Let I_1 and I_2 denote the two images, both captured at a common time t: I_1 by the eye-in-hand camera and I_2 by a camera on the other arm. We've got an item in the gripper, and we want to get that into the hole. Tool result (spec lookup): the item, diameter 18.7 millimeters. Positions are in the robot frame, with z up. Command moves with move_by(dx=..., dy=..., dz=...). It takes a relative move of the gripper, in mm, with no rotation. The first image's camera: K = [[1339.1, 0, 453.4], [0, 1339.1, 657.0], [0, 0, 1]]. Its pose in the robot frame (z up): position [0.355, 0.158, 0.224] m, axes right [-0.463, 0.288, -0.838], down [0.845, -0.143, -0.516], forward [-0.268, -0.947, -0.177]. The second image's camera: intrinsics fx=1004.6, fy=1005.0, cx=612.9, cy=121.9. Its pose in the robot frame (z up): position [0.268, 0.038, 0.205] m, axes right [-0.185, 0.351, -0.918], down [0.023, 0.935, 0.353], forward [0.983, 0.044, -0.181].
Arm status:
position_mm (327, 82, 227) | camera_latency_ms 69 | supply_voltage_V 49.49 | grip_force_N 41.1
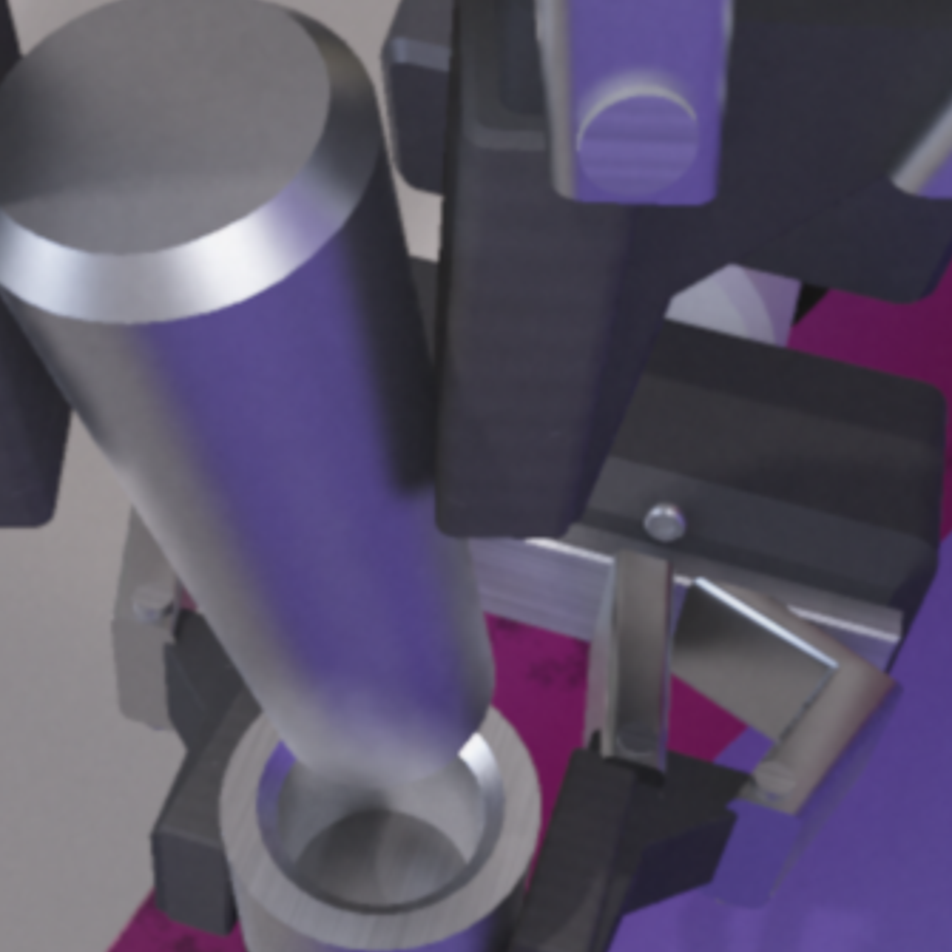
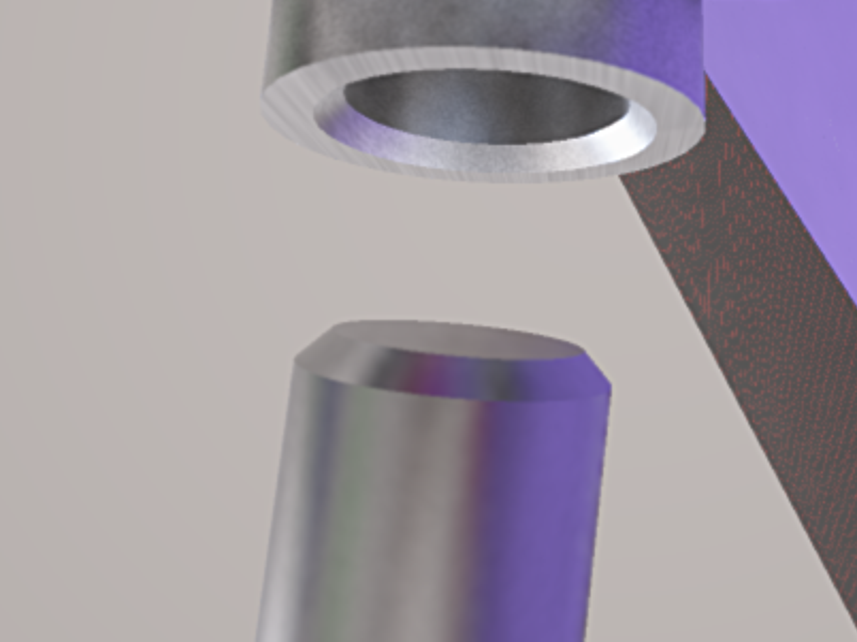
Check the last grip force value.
41.1 N
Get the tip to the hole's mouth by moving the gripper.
move_by(dx=6, dy=-11, dz=-6)
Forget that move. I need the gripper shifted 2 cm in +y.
move_by(dx=0, dy=20, dz=0)
